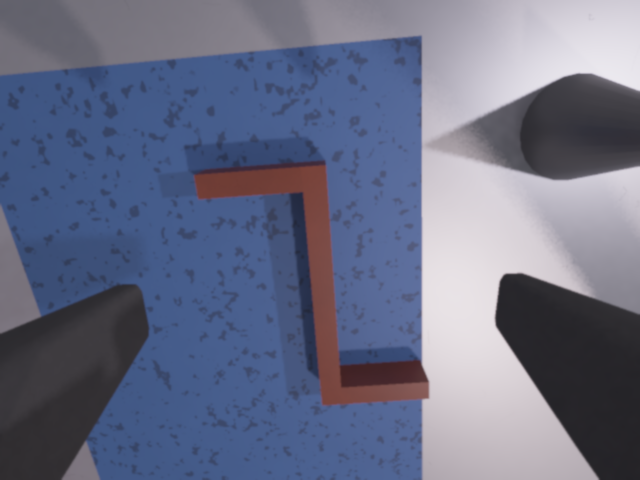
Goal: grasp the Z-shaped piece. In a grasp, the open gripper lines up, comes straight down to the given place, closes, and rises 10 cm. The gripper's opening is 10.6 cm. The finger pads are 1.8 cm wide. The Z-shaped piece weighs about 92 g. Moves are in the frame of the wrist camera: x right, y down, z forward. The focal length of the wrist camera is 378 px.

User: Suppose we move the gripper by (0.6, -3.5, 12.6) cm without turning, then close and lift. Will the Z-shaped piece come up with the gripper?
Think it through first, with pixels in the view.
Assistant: Open fingertips: (245, 218) and (412, 213)
Their height above the table: 0.8 cm
Way in: clear.
The fingers overlap it by 1.7 cm from their tips.
Width at the pads: 1.3 cm
Once gripped, the pads press on it head-on.
Weight: about 92 g
Center of mass: (323, 290), 4.9 cm horizontally from the middle of where it's gripped
The pads can hold that.
Answer: Yes.

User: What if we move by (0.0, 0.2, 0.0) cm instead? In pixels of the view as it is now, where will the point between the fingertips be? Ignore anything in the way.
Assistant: (320, 312)

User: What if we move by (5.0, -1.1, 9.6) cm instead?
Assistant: (411, 256)

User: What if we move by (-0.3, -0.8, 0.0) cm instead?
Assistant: (310, 278)

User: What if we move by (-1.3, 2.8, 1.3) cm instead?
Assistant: (281, 381)
